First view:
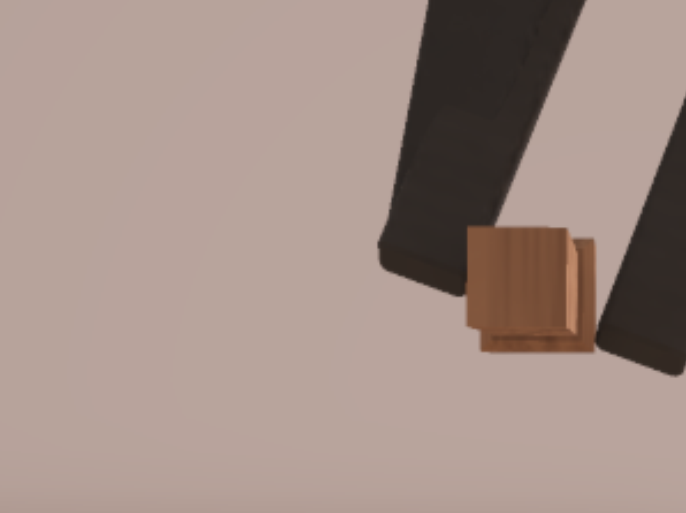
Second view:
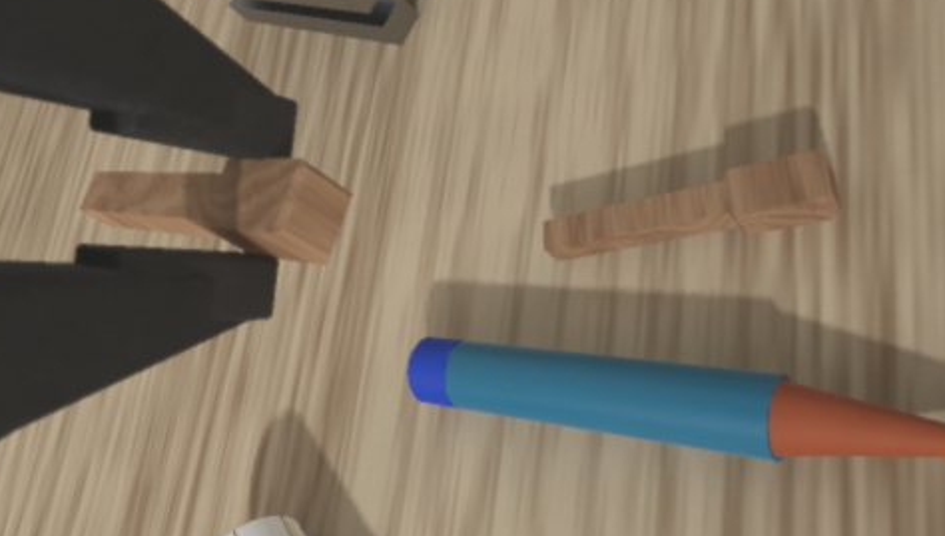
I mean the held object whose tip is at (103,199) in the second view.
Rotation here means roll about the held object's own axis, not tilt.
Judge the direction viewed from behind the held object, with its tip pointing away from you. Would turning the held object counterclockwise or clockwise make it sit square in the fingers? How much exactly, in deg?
20 degrees counterclockwise
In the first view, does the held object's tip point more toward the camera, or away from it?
toward
